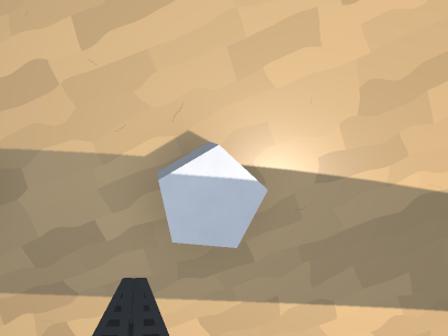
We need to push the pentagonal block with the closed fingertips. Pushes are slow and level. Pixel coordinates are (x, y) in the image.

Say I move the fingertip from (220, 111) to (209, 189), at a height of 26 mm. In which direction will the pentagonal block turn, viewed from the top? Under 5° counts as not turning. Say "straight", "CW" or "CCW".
straight
